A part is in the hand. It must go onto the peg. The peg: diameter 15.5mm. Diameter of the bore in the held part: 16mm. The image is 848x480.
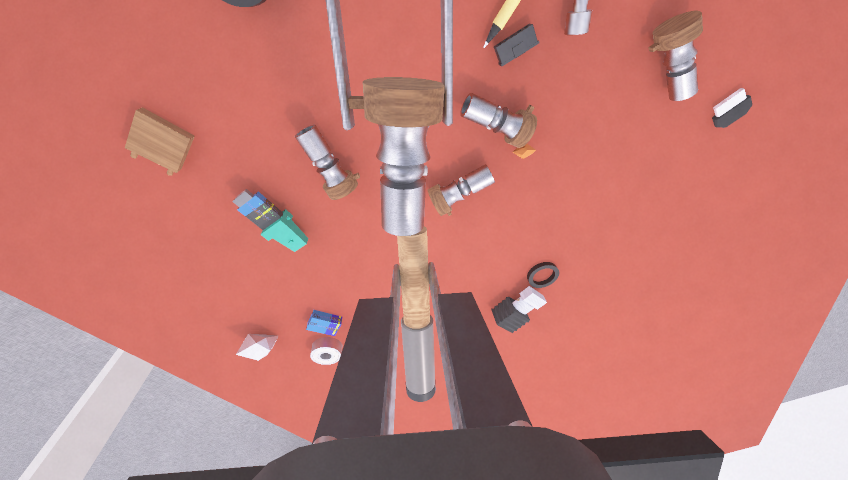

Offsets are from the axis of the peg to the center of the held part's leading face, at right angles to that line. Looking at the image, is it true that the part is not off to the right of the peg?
Yes
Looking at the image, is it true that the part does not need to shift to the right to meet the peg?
No
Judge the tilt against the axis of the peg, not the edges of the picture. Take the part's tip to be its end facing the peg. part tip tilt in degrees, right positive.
-4.0
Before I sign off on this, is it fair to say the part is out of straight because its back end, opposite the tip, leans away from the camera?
No
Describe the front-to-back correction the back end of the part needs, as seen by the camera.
Leaning away from the camera
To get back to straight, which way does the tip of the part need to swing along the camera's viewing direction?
Toward the camera
